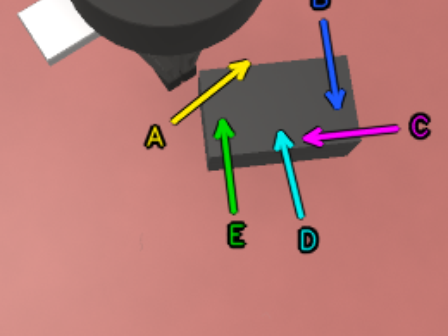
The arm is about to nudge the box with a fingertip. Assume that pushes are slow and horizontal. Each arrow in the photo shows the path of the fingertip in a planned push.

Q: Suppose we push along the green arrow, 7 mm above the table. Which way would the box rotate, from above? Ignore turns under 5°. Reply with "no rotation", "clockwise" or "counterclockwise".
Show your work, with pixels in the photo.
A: The push goes from (233, 211) to (222, 122).
In the photo, it goes mostly up.
The center of mass is at (275, 114). Projected to the push's height, it's at (273, 119).
The push's line passes left of the center of mass.
Pushing up, left of the center of mass, turns it clockwise.
Answer: clockwise
